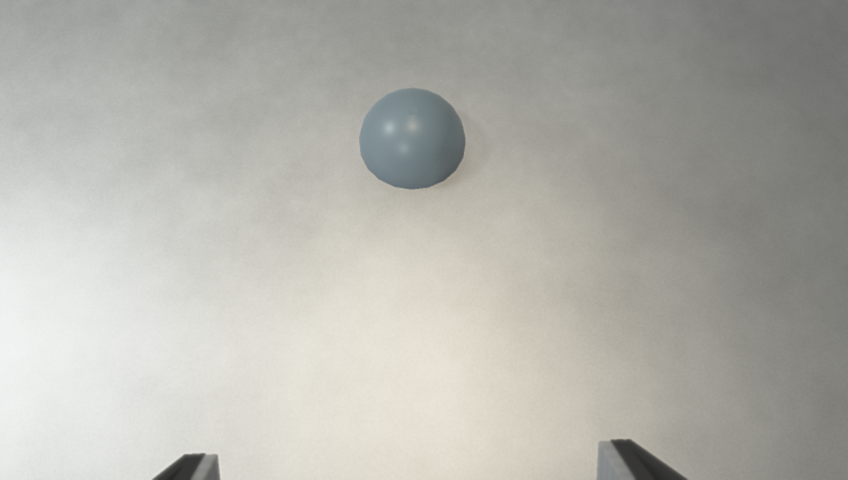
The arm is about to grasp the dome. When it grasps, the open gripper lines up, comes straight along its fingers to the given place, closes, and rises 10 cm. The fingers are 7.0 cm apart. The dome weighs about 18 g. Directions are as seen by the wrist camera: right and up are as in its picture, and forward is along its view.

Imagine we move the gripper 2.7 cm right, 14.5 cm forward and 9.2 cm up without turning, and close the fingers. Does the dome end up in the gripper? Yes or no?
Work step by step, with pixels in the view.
Open fingertips: (399, 131) and (559, 129)
Their height above the table: 1.3 cm
Way in: a finger hits the dome at (398, 145).
Answer: No

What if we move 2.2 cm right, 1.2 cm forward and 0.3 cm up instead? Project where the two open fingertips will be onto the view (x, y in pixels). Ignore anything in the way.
(350, 445) and (685, 433)

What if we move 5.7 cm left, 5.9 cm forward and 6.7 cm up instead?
(94, 163) and (339, 159)
